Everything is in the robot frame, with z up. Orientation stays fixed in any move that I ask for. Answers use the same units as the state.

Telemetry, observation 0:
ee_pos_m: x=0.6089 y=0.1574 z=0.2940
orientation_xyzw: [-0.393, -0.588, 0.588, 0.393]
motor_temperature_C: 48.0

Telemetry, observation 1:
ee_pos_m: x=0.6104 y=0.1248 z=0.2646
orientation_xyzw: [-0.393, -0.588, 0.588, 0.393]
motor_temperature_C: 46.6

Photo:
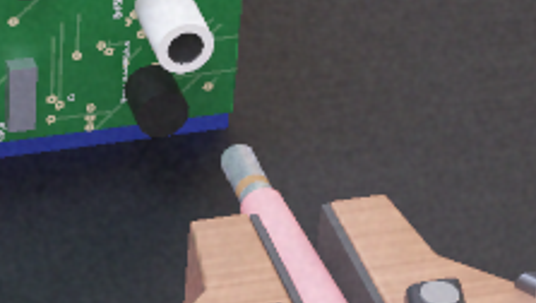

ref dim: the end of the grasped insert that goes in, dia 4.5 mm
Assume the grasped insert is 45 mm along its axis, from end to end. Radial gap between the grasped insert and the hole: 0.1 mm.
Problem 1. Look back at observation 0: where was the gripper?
x=0.6089 y=0.1574 z=0.2940
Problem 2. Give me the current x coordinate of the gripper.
0.6104
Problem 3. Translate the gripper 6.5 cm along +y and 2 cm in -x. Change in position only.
x=-0.0200 y=0.0650 z=0.0000
